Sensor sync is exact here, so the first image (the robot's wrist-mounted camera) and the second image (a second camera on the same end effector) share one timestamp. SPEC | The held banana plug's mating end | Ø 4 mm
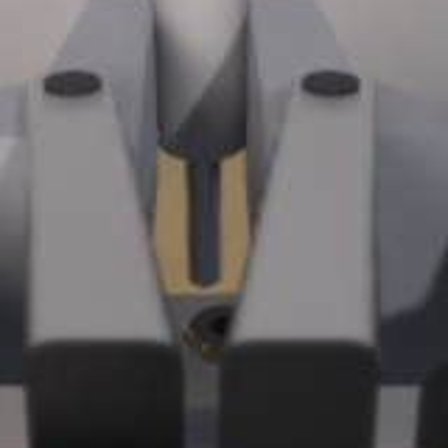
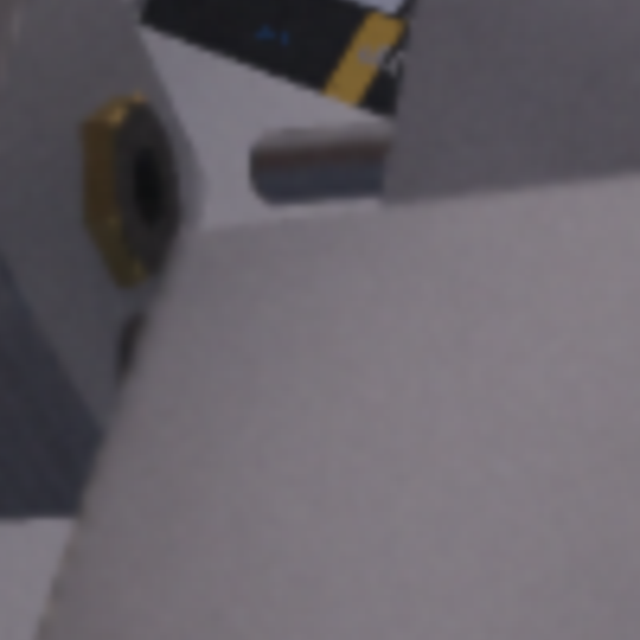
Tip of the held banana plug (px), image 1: [205, 281]
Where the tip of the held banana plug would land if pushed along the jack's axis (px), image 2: [122, 185]
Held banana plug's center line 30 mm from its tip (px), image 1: [200, 38]
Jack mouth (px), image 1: [228, 326]
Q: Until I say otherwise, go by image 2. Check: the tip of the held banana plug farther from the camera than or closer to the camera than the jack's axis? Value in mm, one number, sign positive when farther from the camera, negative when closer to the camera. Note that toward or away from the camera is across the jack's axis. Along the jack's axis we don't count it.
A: -3.7
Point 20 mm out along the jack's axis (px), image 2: [503, 147]
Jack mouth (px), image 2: [147, 188]
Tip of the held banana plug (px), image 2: [258, 170]
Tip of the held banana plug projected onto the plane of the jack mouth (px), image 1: [205, 338]
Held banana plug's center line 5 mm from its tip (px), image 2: [349, 161]
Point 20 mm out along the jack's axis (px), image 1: [229, 175]
